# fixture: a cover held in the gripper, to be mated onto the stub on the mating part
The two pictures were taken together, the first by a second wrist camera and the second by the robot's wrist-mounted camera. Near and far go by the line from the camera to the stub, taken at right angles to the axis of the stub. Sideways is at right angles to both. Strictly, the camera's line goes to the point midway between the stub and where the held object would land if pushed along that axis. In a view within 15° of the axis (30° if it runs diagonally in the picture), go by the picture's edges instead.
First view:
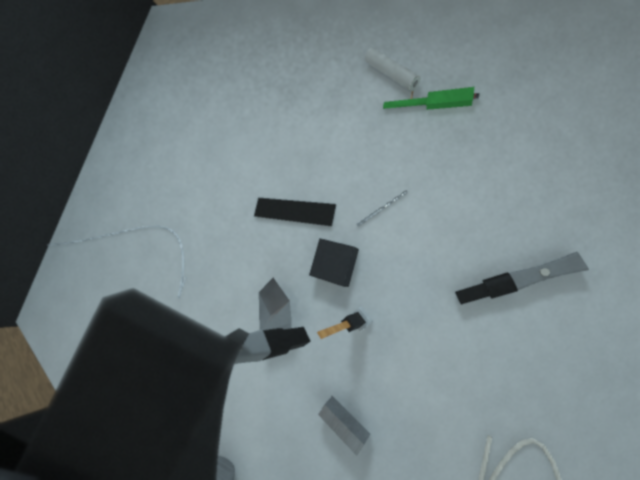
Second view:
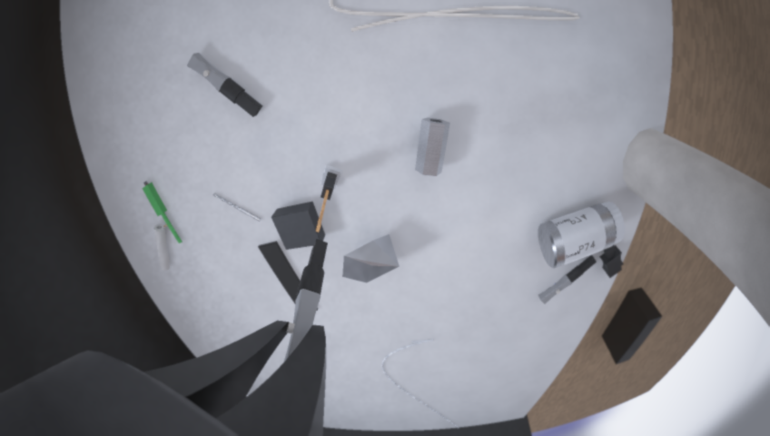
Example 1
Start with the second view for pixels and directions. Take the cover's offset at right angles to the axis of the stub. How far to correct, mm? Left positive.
3.4 mm
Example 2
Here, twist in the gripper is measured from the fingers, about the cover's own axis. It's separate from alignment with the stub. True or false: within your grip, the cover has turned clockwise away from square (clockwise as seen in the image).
True
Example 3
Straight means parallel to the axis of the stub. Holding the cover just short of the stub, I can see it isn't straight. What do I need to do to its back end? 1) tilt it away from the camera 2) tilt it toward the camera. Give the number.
2
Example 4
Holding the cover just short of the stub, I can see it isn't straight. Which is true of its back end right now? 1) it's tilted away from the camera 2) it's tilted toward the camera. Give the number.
1
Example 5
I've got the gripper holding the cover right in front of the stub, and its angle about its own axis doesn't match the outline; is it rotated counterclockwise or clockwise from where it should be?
It's rotated 6° clockwise from where it should be.
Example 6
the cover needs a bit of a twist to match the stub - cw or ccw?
ccw
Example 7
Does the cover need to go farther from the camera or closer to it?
Closer to the camera, by 4.6 mm.
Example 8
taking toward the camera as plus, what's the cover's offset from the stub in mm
-4.6 mm
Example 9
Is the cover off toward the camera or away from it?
away
